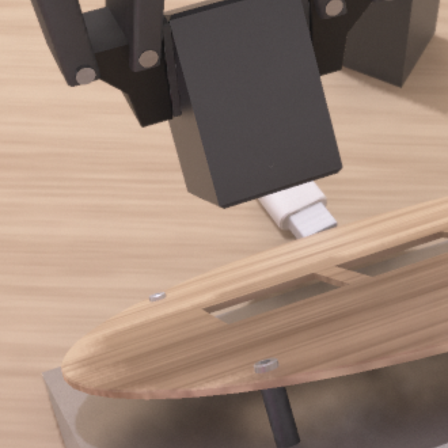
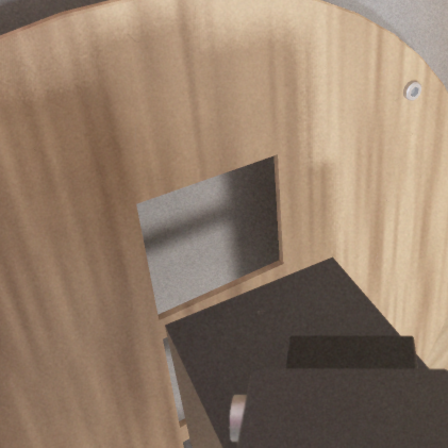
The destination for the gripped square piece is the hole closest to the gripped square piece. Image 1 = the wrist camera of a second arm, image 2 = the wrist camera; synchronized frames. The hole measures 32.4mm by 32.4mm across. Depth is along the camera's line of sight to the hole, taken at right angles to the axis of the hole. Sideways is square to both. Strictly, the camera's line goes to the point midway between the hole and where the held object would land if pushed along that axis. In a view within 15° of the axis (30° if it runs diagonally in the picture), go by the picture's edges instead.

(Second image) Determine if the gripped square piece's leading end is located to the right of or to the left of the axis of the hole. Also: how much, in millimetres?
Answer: 7.5 mm left

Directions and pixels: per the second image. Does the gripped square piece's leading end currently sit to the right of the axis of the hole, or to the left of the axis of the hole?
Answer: Left

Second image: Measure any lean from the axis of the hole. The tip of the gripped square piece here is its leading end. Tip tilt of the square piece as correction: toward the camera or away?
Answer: As correction, the tip should be tilted 2° toward the camera.

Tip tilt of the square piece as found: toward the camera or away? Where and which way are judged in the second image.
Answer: As found, the tip is tilted 2° away from the camera.

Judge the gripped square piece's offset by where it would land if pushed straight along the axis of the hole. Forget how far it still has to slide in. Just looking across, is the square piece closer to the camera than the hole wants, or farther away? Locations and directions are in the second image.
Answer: farther away

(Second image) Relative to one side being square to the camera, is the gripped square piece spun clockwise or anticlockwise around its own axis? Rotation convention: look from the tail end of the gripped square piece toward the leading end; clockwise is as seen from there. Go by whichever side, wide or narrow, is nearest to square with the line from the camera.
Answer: Clockwise
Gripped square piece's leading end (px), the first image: x=263, y=184
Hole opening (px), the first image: x=273, y=297
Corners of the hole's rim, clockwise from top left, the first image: x=201, y=309, x=313, y=272, x=350, y=284, x=228, y=324
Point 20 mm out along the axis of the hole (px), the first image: x=252, y=222
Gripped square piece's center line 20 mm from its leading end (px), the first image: x=243, y=107
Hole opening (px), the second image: x=218, y=237
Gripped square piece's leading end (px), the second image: x=258, y=346
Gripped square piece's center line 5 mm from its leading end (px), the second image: x=269, y=364
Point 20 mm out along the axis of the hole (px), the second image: x=262, y=289
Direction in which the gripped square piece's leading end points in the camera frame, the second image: [-0.52, -0.45, 0.73]
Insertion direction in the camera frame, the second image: [-0.59, -0.43, 0.68]
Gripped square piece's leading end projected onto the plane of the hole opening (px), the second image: x=193, y=262
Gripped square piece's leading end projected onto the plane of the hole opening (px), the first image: x=294, y=294
